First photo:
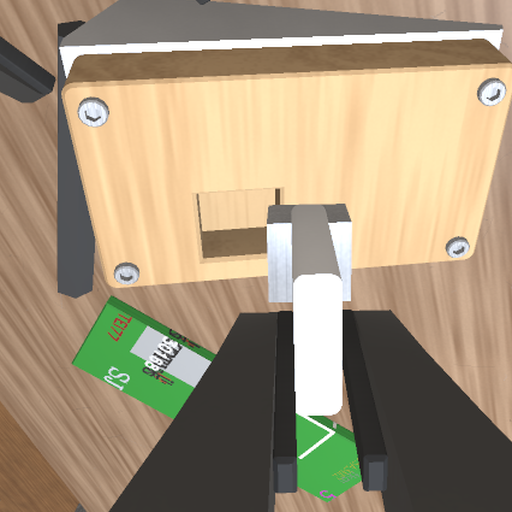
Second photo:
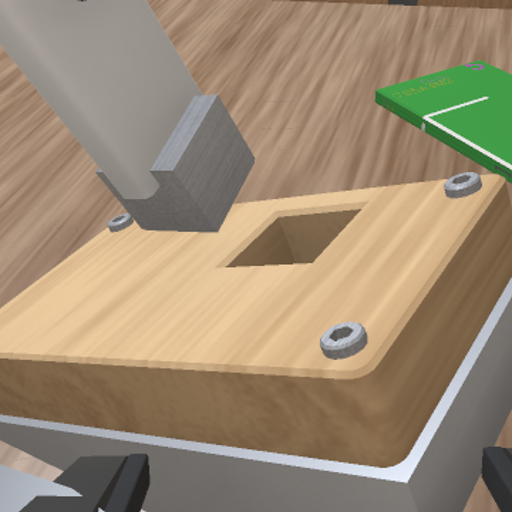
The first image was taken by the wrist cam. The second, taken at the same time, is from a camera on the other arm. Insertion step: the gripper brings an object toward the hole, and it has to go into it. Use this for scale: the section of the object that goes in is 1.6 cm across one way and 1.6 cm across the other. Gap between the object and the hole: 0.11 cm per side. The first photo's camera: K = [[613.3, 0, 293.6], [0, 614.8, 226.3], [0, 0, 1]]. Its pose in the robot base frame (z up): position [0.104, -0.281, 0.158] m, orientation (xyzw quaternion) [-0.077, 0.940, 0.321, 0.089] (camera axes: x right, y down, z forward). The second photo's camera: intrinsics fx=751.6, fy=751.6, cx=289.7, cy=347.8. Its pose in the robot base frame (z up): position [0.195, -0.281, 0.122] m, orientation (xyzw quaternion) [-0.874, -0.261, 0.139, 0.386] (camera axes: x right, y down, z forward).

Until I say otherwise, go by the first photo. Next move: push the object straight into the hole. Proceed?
Not yet. Tilt the object's back end 4° right and 21° away from the camera, pivoting on its tip. Move the object 14.0 mm left and 0.8 mm away from the camera. Then push it straight in.
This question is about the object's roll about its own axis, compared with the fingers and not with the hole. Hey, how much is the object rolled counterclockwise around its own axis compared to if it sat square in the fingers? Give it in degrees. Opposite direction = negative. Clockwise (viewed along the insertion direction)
0
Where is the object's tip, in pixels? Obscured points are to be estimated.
(307, 239)
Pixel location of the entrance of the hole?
(240, 226)
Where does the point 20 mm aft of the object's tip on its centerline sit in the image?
(310, 274)
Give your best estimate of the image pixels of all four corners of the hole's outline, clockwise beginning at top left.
(196, 196), (280, 190), (280, 254), (203, 260)
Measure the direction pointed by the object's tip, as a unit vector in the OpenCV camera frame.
[-0.01, -0.29, 0.96]
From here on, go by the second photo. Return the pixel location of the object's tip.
(200, 197)
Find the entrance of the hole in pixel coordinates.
(291, 234)
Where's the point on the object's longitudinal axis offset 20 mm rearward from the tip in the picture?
(136, 104)
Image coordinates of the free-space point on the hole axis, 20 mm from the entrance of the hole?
(248, 120)
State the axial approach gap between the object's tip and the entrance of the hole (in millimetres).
9.7
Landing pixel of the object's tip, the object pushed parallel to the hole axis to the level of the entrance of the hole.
(222, 246)
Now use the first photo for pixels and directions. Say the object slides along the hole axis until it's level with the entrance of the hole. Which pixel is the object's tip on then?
(300, 213)
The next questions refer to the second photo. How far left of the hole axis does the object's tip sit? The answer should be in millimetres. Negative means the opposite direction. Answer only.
11.9
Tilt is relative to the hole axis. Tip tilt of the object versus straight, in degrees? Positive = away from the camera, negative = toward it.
+20°
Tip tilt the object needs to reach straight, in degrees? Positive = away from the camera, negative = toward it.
-20°
